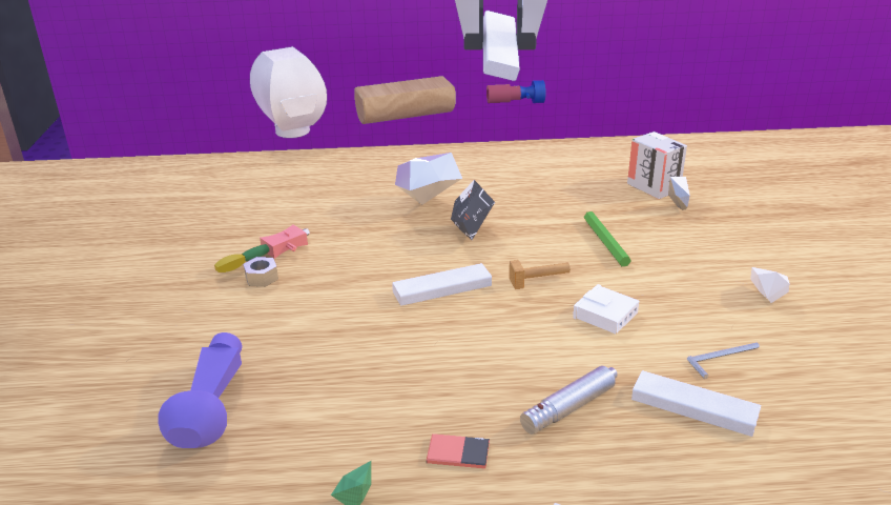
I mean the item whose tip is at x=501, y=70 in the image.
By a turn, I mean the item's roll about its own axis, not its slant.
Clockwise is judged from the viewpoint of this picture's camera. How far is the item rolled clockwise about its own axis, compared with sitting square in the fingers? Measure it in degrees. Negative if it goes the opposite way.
+15

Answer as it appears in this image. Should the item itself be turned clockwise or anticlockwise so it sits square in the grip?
anticlockwise
